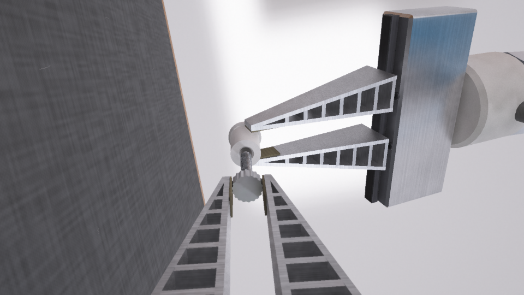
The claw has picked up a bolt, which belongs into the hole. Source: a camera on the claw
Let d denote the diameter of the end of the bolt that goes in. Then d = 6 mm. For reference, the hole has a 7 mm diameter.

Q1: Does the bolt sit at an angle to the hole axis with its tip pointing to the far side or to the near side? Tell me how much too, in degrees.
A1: 0 degrees
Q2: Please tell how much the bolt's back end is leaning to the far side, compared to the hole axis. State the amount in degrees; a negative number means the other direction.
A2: 0
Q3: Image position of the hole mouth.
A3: (245, 153)
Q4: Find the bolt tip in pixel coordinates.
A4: (245, 156)
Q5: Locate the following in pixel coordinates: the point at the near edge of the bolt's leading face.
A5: (245, 151)
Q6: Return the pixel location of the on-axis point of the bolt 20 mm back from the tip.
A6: (246, 174)
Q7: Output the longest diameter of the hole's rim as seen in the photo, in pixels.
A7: 13
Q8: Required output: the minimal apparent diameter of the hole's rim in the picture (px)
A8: 11
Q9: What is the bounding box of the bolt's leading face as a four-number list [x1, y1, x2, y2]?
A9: [240, 151, 251, 161]
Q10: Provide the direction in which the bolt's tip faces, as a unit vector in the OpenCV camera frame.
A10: [-0.06, -0.42, 0.91]
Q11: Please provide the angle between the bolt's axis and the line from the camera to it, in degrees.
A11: 27
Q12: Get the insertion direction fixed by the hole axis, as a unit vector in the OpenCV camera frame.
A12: [-0.06, -0.42, 0.91]
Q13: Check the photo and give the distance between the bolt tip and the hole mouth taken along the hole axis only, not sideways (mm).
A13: 2.8
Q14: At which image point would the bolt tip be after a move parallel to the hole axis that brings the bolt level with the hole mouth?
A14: (245, 153)
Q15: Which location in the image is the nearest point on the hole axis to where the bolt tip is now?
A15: (245, 156)
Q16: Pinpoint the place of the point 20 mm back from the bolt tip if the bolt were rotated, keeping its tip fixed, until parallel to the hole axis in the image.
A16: (246, 174)
